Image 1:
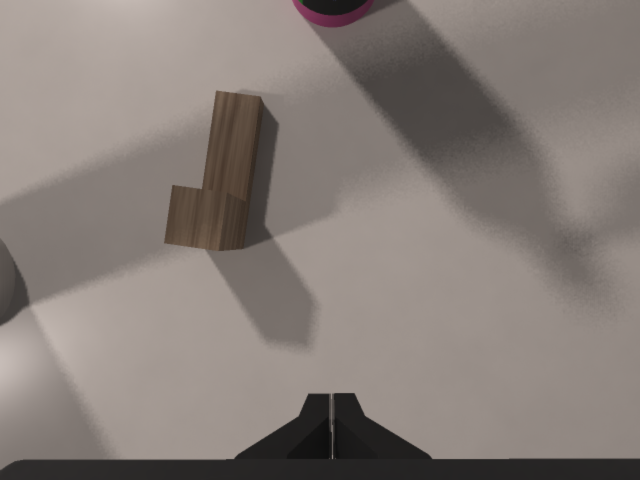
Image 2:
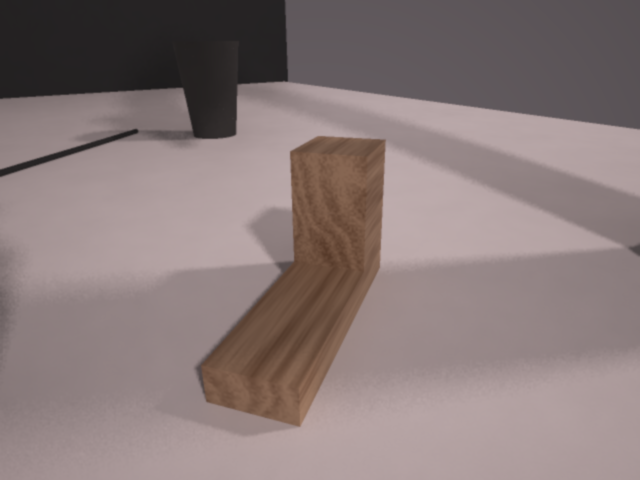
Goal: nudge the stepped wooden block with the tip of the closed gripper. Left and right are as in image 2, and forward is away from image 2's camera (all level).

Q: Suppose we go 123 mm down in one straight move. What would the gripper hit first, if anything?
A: Nothing
